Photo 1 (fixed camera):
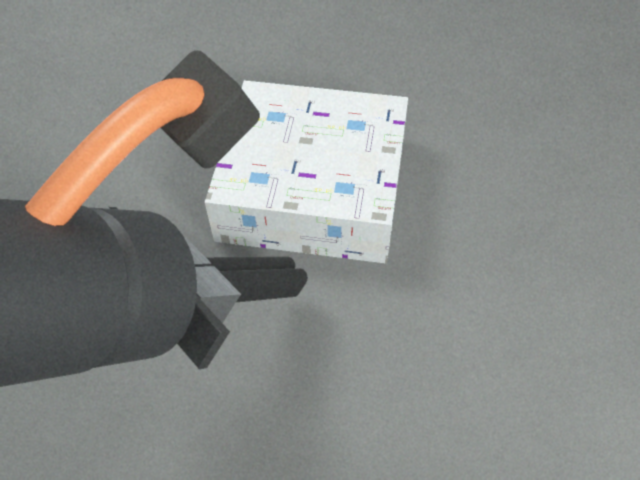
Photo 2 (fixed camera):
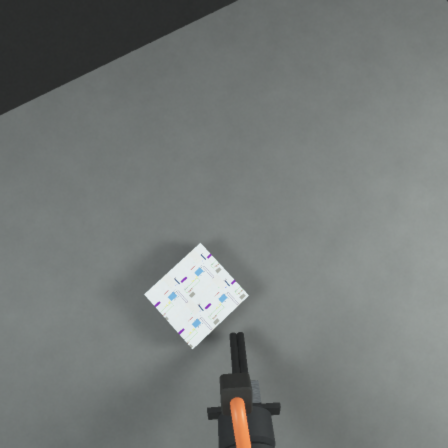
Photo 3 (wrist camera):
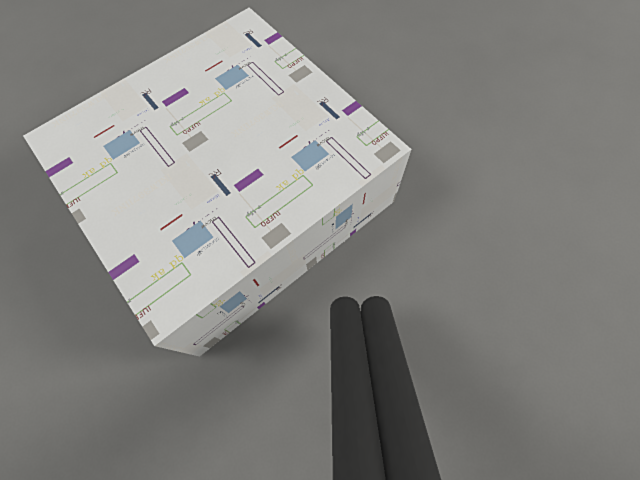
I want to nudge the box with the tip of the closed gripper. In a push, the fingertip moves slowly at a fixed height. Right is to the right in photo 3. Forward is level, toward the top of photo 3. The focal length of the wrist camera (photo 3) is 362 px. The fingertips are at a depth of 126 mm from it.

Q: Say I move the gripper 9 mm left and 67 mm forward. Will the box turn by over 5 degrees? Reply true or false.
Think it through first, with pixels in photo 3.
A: The push goes from (359, 316) to (331, 156).
In photo 3, it goes mostly up.
The center of mass is at (225, 171).
The push's line passes right of the center of mass.
Pushing up, right of the center of mass, turns it counterclockwise.
Answer: true
